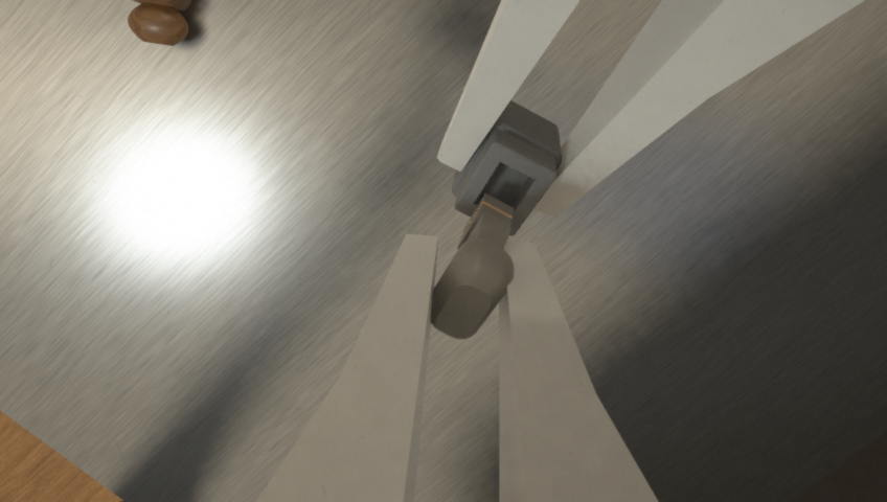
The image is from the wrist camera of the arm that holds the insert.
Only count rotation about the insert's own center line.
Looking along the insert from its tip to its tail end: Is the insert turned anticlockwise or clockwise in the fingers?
anticlockwise

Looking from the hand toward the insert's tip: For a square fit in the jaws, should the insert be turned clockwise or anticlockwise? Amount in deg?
23 deg anticlockwise

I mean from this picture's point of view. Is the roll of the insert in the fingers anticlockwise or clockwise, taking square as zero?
clockwise

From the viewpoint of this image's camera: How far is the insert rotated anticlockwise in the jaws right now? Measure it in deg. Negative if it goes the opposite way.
-23
